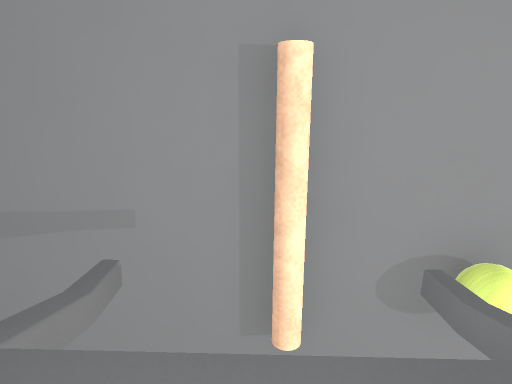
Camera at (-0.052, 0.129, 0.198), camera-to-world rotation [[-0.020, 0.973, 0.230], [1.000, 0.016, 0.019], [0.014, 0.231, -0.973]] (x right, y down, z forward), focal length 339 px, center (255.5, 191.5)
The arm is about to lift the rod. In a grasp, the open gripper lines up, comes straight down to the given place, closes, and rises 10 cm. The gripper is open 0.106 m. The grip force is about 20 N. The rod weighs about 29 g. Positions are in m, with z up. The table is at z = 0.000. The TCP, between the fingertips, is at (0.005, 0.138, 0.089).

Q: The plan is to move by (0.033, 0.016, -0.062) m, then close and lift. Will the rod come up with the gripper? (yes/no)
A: no
